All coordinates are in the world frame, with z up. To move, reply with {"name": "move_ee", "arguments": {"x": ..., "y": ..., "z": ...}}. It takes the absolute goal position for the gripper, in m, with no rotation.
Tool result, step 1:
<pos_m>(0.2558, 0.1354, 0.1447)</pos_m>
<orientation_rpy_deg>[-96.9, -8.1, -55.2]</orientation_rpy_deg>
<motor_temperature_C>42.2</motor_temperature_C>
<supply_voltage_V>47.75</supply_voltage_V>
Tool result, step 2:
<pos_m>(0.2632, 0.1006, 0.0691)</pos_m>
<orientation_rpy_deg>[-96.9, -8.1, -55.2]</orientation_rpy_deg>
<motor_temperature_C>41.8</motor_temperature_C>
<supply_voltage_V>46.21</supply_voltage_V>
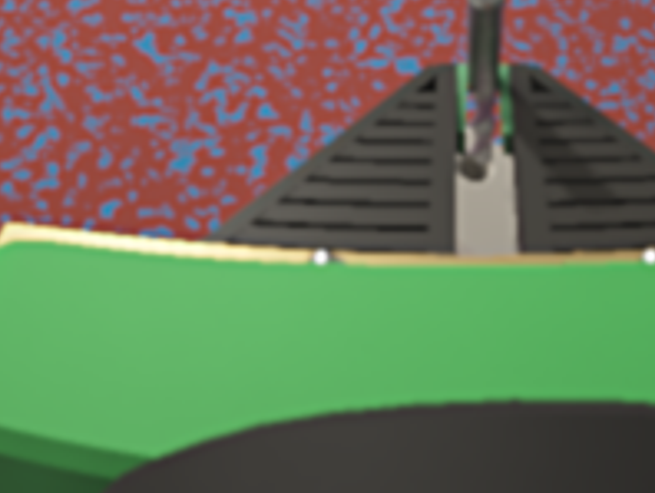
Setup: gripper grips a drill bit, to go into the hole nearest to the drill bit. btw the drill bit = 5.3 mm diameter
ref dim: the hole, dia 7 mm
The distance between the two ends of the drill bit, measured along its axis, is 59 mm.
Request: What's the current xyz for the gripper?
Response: (0.2632, 0.1006, 0.0691)

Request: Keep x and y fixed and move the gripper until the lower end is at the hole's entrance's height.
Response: {"name": "move_ee", "arguments": {"x": 0.2632, "y": 0.1006, "z": 0.0602}}
